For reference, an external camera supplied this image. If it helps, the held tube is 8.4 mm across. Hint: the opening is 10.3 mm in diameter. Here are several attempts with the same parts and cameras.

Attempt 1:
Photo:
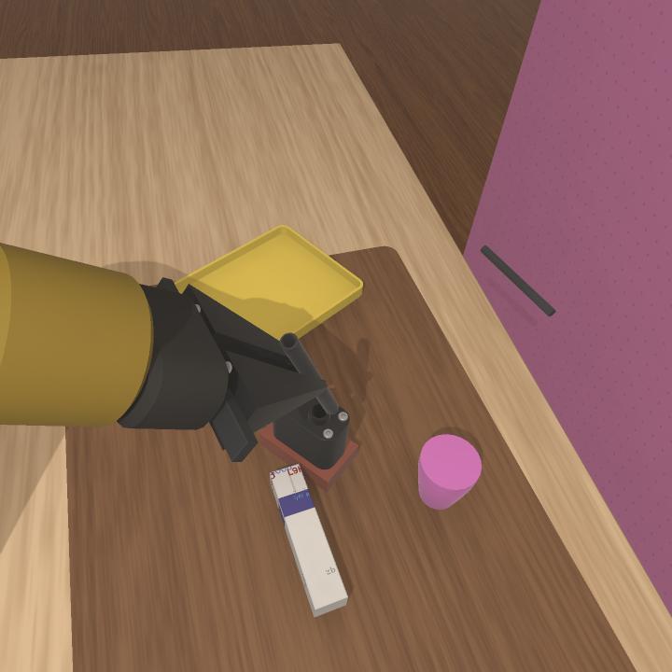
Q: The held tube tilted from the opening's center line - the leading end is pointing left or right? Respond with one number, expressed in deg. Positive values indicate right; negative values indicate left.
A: 14

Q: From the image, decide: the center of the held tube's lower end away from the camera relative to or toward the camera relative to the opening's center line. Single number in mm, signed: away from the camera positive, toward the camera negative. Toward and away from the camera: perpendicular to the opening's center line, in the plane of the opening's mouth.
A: -11

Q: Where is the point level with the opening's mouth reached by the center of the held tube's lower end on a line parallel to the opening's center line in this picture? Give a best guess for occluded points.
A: (330, 426)

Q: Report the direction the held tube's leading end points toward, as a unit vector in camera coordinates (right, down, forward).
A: [0.19, 0.42, 0.89]

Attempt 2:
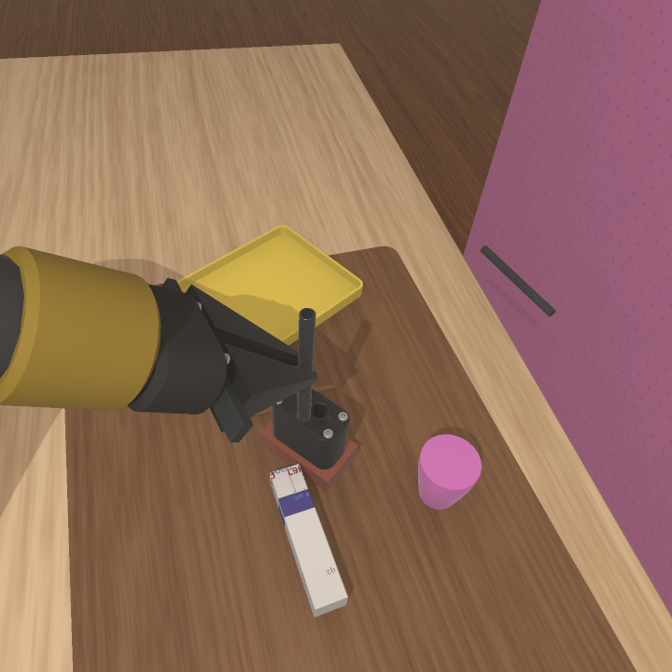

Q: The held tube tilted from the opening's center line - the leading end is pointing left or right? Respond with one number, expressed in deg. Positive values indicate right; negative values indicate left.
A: 0

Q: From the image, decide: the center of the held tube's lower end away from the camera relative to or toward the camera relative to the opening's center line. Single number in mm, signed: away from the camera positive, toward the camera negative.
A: -5

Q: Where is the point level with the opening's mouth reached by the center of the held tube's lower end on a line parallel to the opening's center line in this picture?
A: (303, 416)

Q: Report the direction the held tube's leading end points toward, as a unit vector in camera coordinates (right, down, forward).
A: [-0.07, 0.65, 0.76]

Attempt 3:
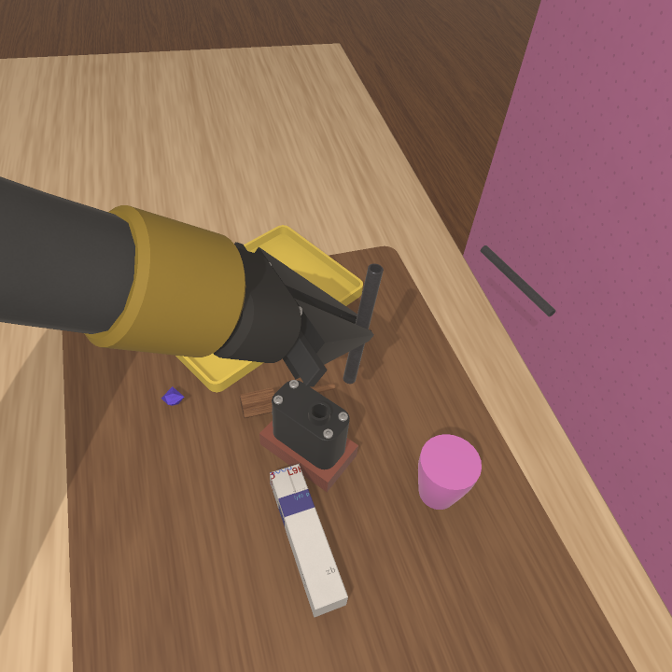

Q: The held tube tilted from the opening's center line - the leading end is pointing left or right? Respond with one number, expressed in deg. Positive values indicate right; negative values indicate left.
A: -4

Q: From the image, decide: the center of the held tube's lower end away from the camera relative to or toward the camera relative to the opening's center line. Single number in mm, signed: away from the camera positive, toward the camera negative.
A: 26

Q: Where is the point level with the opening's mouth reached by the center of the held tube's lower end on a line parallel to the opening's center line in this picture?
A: (349, 380)

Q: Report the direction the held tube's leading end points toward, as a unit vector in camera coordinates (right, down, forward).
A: [-0.13, 0.67, 0.73]

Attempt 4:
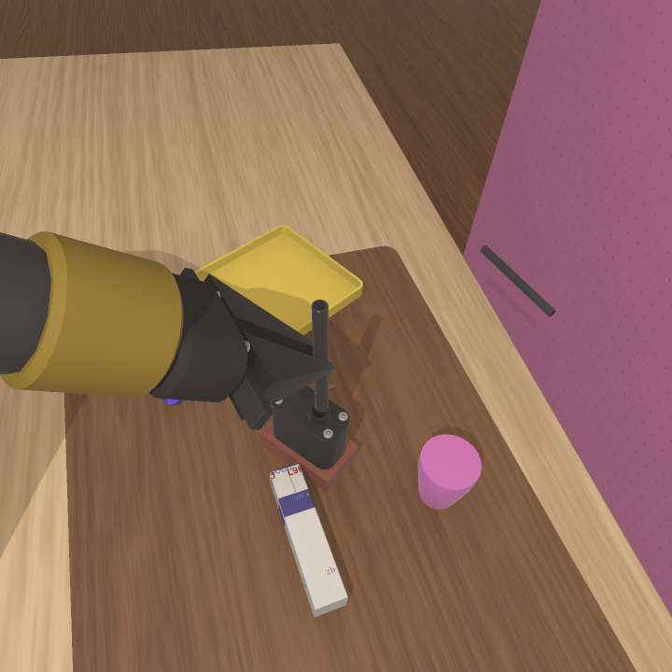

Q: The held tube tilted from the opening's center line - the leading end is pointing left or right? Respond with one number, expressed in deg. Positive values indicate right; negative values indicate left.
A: 3

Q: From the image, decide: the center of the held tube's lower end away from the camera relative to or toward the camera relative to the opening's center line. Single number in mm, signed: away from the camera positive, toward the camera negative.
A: 1

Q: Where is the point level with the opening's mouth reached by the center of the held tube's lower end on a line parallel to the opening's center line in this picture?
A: (321, 409)

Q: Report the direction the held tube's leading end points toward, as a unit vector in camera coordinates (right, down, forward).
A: [-0.01, 0.62, 0.78]

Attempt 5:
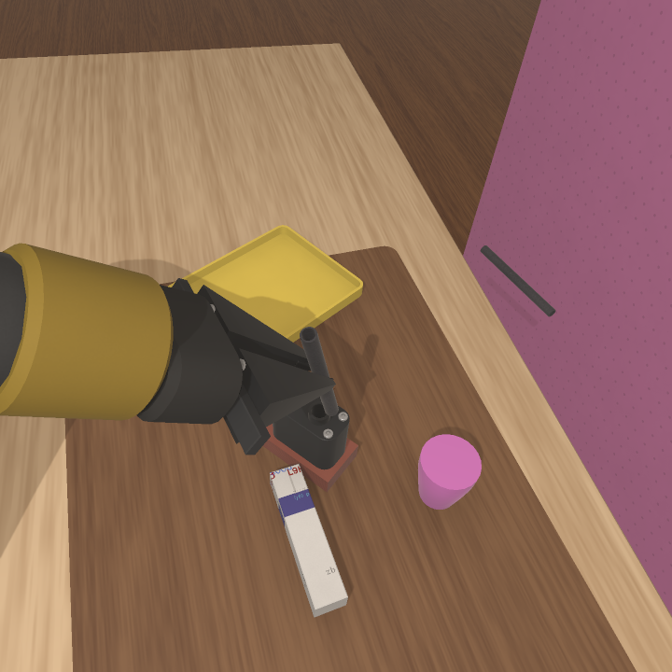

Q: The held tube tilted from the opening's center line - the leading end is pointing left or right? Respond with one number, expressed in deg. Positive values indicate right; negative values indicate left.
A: 9

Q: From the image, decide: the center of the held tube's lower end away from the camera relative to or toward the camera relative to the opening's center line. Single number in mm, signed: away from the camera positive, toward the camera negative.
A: -7

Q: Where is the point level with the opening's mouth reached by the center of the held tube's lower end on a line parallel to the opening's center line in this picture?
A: (330, 420)

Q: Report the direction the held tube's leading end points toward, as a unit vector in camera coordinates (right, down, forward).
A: [0.10, 0.48, 0.87]

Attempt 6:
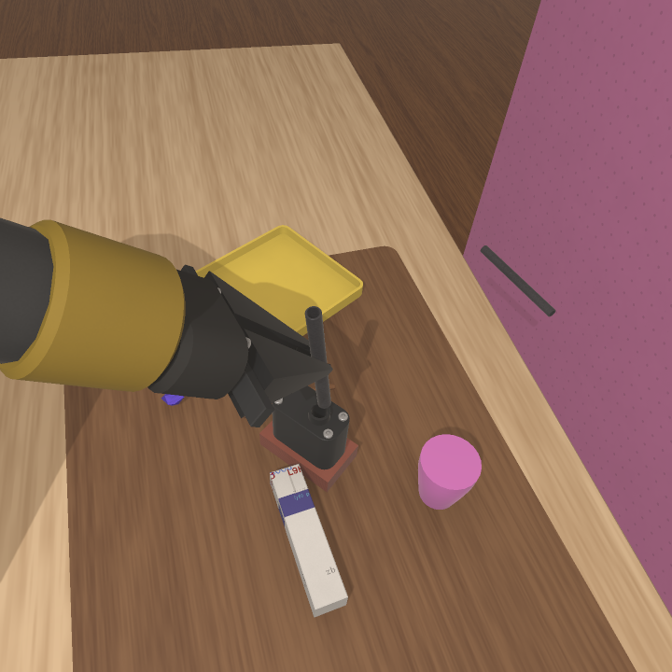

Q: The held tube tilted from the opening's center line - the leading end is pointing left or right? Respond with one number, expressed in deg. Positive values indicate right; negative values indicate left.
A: 6

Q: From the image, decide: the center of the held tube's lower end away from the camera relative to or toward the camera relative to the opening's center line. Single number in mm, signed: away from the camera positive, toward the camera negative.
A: 3

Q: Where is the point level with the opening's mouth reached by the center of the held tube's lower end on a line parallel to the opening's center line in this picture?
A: (323, 407)

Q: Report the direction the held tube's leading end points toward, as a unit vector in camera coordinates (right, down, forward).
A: [0.04, 0.56, 0.83]

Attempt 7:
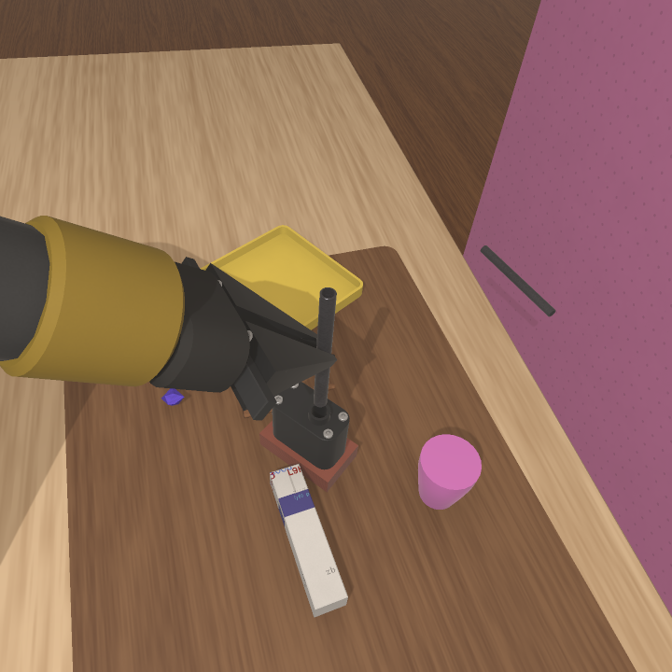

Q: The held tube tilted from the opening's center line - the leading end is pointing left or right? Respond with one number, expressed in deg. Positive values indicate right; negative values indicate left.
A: 0

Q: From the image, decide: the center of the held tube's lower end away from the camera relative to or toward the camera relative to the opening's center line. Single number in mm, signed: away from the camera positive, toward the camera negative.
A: 0

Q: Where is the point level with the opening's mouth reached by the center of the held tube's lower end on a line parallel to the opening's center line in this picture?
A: (319, 410)

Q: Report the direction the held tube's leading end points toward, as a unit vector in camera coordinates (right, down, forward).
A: [-0.07, 0.65, 0.76]

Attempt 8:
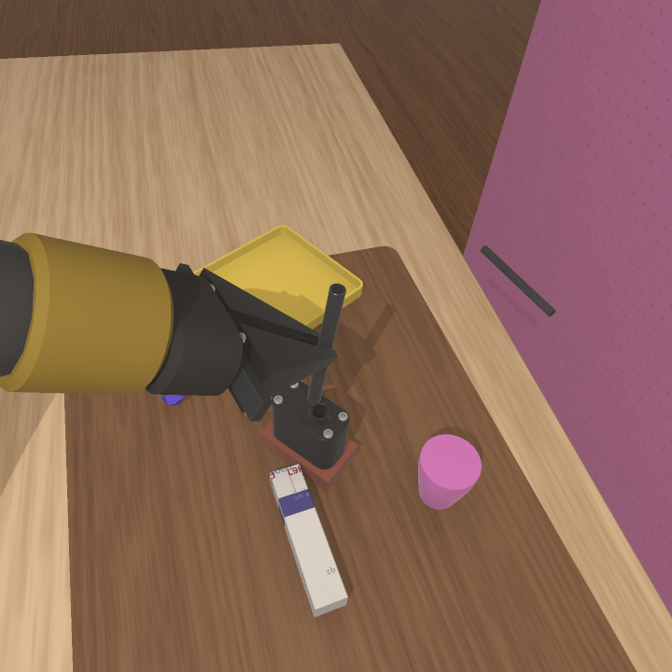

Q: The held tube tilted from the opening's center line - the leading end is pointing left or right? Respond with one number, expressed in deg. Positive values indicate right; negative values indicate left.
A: -5

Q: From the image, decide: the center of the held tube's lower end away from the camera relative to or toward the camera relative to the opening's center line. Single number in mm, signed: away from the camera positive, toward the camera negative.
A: 1

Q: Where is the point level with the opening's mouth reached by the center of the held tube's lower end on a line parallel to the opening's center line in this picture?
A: (313, 409)

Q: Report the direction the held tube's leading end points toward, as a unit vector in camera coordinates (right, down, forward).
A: [-0.16, 0.65, 0.75]
